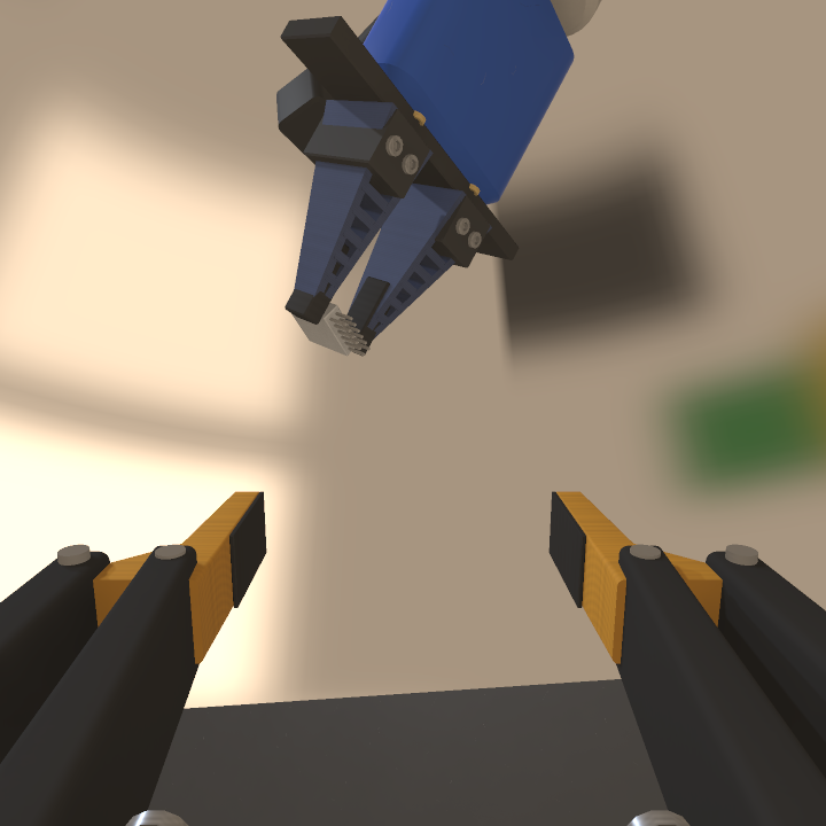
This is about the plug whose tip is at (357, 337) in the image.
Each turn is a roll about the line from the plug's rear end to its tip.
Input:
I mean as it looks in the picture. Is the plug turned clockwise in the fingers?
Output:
yes
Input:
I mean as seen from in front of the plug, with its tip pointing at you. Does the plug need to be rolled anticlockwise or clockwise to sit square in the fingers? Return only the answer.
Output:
anticlockwise
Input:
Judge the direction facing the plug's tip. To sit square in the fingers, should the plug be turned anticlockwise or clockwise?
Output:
anticlockwise
